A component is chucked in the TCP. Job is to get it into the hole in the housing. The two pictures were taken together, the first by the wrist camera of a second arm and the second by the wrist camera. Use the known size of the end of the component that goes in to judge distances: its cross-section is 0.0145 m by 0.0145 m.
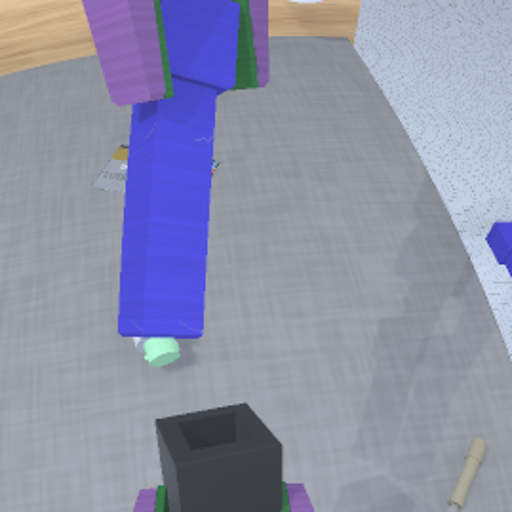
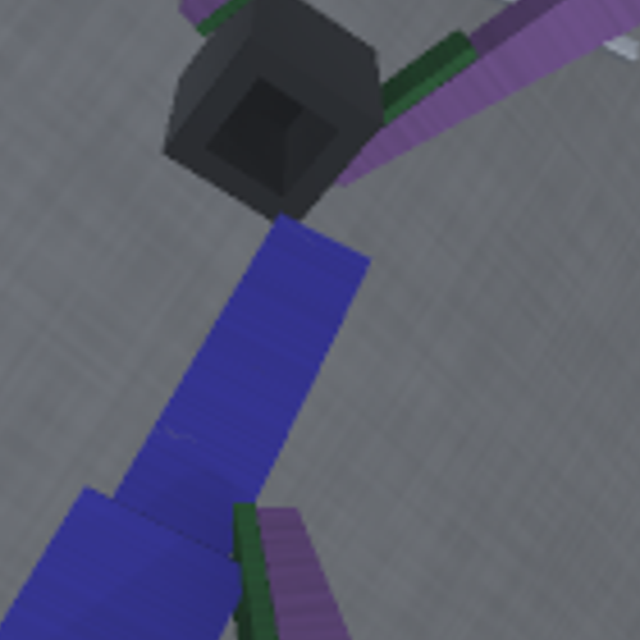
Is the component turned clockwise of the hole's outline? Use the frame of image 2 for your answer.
No.

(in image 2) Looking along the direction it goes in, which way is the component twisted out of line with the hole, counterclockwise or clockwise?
It's twisted 16° counterclockwise out of line.

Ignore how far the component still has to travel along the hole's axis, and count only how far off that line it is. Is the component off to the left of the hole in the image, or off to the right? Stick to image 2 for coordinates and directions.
It's off to the right.

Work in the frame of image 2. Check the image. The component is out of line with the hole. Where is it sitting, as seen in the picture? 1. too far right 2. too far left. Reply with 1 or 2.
1

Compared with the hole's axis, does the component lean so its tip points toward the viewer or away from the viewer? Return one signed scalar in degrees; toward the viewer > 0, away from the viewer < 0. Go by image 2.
6

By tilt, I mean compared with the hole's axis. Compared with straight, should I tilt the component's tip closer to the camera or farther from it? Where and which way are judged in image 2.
Farther from the camera.

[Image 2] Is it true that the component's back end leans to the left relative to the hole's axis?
Yes

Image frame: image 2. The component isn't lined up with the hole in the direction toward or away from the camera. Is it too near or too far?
Too far

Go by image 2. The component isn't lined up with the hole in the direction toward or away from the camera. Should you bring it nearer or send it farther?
Nearer

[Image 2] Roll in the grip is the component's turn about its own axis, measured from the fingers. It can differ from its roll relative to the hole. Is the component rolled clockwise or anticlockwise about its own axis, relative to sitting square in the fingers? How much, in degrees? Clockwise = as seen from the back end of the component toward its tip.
15° clockwise
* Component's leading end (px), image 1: (159, 337)
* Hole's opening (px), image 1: (214, 430)
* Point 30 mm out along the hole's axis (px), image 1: (205, 310)
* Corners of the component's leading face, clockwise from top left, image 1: (122, 336), (171, 337), (197, 339), (144, 337)
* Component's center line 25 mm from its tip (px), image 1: (164, 229)
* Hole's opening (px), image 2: (271, 138)
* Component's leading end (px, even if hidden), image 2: (311, 268)
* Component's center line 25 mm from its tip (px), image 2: (253, 376)
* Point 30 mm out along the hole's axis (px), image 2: (265, 233)
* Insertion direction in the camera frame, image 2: [0.12, -0.67, 0.73]
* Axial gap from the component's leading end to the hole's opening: 24.3 mm
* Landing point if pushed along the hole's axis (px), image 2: (312, 189)
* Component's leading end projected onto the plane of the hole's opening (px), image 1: (169, 431)

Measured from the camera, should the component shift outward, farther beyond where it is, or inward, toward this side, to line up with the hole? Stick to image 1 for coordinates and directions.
Inward

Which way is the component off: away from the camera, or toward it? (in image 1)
away

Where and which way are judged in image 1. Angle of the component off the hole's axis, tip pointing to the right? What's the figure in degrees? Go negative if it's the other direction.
-8

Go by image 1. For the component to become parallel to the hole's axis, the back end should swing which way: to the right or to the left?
Left
